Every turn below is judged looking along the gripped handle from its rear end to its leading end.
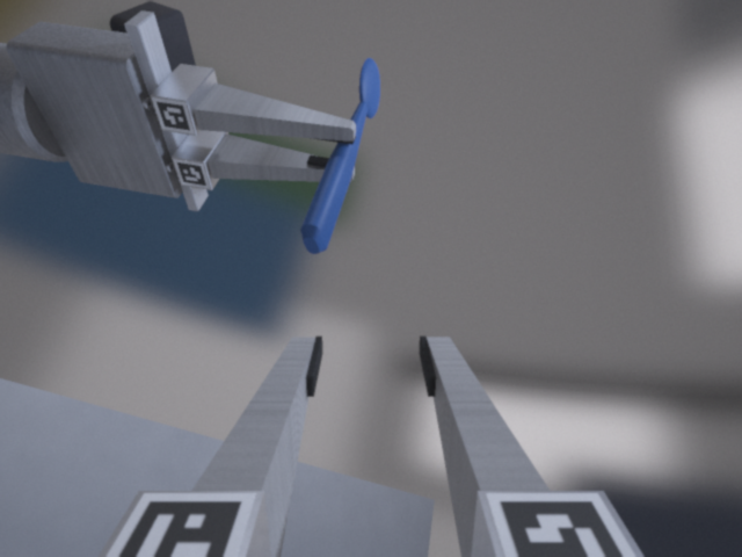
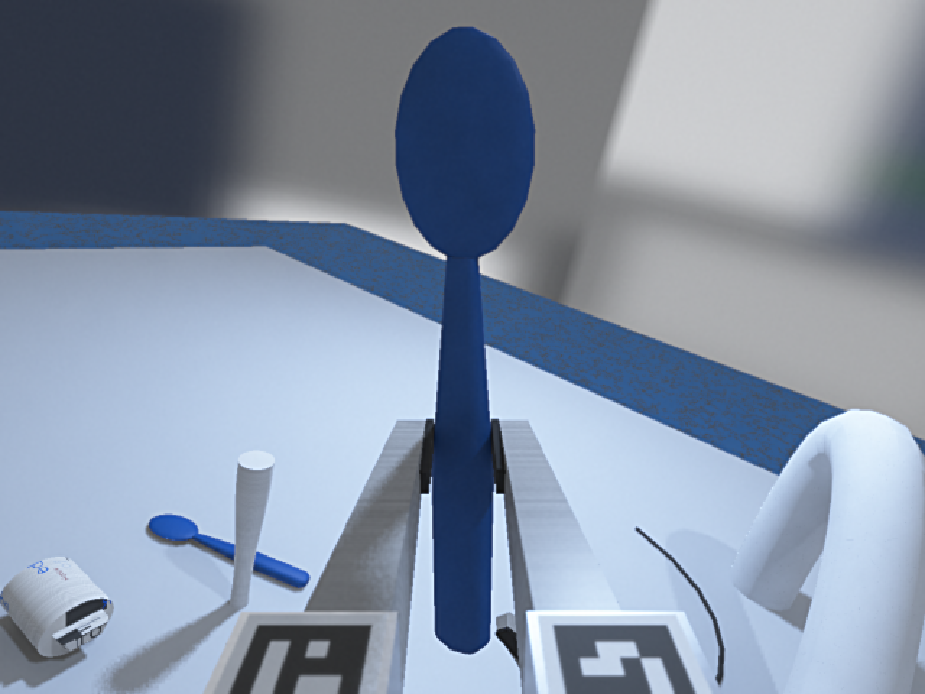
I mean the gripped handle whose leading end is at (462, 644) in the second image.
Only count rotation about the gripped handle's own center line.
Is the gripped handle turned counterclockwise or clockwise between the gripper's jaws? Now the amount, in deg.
Clockwise, 17°
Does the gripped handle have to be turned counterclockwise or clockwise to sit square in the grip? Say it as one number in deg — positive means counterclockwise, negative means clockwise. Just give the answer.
17
